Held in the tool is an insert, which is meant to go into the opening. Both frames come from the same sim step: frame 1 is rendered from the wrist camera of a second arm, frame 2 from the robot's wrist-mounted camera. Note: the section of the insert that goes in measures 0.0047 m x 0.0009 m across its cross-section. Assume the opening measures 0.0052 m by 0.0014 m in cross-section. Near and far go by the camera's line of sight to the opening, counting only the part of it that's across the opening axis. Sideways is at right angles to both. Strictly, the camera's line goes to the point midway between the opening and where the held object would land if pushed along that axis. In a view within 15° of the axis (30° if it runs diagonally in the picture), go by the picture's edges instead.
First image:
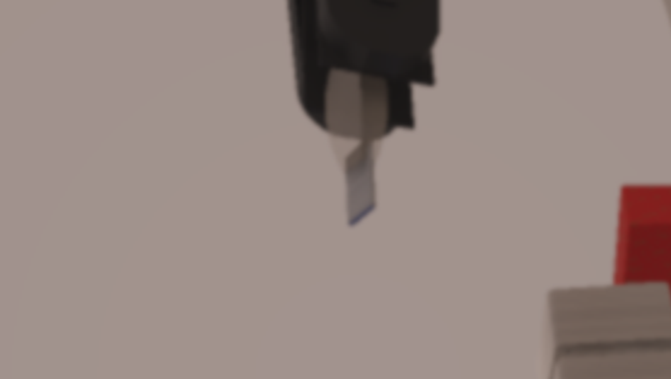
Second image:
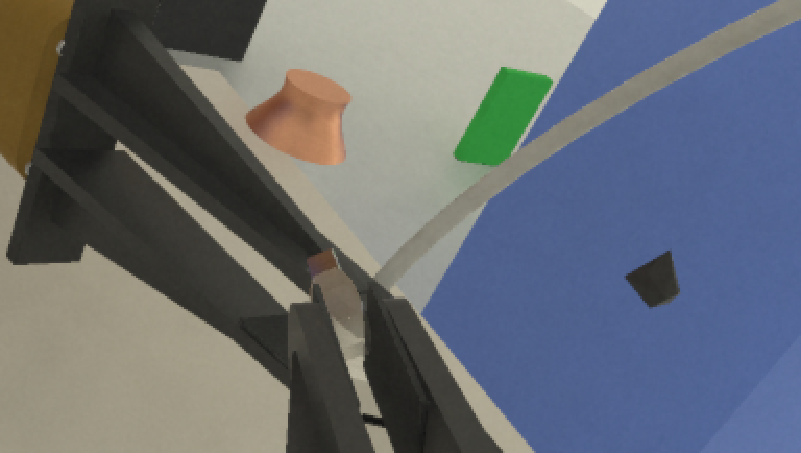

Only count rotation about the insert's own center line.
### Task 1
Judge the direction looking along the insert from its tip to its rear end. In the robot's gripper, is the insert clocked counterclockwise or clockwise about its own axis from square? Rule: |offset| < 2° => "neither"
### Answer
Clockwise
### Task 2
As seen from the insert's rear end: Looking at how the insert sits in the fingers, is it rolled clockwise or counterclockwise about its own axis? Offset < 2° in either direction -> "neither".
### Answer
Counterclockwise
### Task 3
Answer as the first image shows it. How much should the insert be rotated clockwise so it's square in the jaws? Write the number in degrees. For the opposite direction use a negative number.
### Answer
-22
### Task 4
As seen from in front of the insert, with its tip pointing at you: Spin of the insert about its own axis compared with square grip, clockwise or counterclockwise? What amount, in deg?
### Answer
22° clockwise
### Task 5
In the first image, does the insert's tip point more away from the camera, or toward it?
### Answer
Toward
